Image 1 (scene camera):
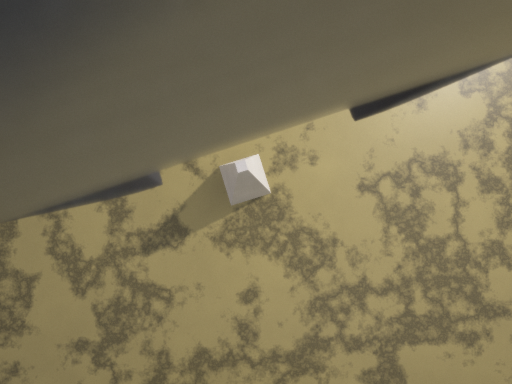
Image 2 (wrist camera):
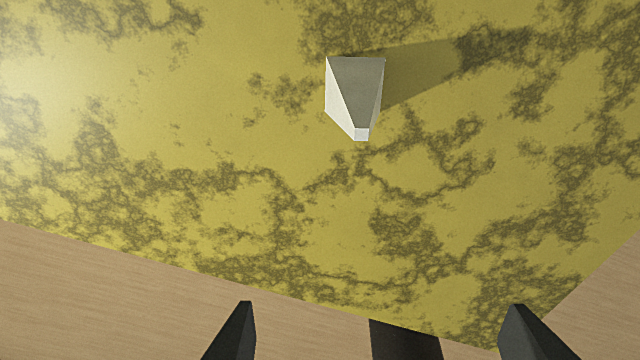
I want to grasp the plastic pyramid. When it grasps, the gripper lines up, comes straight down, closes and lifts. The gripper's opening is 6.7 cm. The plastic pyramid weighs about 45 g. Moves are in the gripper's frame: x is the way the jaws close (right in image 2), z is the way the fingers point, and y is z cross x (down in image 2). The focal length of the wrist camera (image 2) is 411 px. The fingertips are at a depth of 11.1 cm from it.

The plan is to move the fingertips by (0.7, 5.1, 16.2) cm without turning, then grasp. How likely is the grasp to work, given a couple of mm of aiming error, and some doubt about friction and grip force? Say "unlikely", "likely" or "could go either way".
unlikely

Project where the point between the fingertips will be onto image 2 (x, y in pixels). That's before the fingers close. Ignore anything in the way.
(356, 165)

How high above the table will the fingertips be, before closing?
4.6 cm
